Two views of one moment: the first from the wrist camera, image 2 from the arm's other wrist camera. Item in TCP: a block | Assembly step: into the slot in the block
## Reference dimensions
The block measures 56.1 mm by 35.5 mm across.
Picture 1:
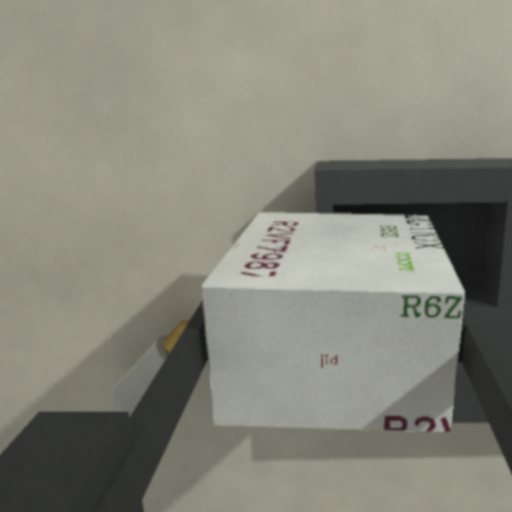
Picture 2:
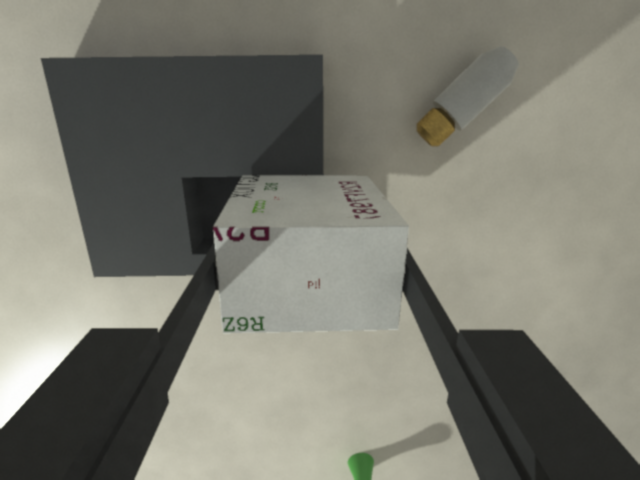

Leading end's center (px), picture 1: [342, 264]
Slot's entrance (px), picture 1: [418, 257]
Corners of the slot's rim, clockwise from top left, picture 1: [332, 204], [507, 201], [497, 306], [335, 309]
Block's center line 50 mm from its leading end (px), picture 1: [335, 325]
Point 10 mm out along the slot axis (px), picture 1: [422, 266]
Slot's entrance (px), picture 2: [249, 216]
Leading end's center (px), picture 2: [305, 213]
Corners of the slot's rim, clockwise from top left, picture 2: [181, 177], [310, 175], [312, 252], [192, 254]
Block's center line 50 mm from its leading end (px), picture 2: [309, 255]
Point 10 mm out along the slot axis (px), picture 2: [246, 223]
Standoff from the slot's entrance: 1.4 mm
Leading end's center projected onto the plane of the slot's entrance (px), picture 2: [305, 212]
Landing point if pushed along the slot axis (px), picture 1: [342, 263]

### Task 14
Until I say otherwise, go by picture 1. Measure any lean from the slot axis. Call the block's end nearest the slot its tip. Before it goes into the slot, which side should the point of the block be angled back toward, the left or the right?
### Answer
It should be angled back toward the left.

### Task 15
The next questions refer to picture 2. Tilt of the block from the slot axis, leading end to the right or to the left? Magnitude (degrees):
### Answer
Left, 2°
